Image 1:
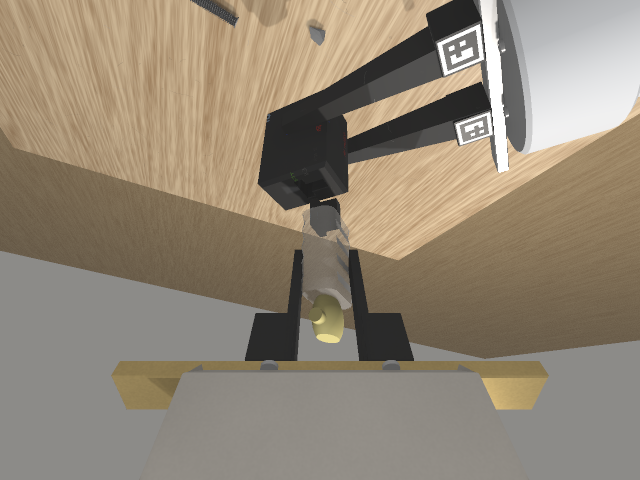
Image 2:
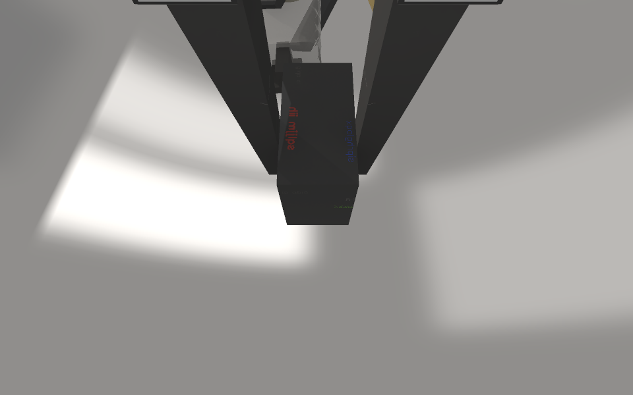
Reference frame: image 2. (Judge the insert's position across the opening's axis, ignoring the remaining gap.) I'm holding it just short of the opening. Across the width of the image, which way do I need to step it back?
To the right.
